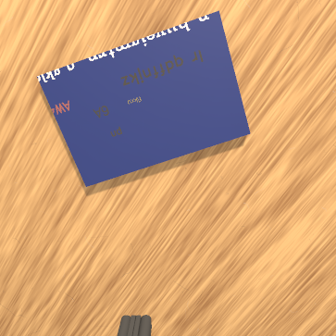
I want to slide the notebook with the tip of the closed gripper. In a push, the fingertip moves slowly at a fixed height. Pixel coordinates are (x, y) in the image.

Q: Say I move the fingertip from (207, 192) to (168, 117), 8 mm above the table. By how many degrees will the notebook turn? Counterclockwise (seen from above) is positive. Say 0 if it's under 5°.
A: 8
